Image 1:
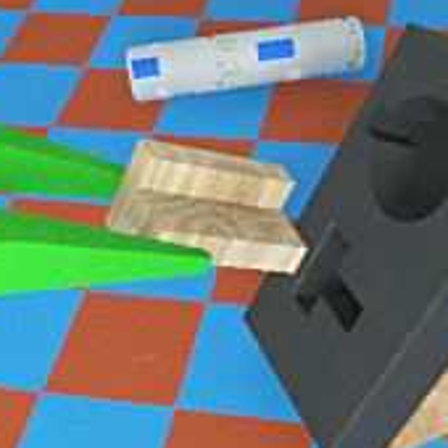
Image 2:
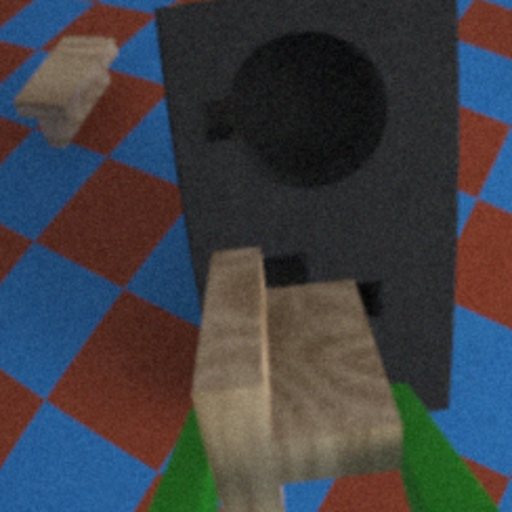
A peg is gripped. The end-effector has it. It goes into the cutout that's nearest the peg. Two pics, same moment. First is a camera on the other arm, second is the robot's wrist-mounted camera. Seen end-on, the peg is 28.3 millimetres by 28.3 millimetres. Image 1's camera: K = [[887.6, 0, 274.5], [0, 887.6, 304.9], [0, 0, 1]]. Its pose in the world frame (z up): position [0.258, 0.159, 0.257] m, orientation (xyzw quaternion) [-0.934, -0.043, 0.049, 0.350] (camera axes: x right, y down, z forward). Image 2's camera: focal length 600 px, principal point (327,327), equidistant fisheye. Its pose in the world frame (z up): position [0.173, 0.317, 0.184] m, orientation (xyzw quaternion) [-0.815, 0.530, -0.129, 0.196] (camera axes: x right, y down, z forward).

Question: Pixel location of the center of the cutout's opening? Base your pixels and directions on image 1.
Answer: (331,290)

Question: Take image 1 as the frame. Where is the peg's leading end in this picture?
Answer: (280,230)

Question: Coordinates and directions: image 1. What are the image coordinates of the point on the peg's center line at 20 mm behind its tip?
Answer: (224,223)

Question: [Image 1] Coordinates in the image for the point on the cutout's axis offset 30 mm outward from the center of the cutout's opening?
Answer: (254,283)

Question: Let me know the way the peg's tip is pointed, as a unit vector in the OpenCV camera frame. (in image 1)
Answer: [0.80, 0.06, 0.60]

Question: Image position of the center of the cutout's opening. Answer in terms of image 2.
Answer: (322,306)

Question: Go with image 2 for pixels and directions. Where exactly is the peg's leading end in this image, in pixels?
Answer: (288,305)

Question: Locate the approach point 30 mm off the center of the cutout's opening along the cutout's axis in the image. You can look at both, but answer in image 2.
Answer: (336,372)

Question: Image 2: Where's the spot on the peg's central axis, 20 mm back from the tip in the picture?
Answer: (294,357)

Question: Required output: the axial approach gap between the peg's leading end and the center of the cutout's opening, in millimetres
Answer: 24

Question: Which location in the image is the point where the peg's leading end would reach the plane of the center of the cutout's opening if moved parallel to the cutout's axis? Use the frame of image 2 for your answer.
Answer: (283,260)

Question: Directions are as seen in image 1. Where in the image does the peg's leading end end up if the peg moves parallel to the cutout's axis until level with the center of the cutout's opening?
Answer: (339,238)
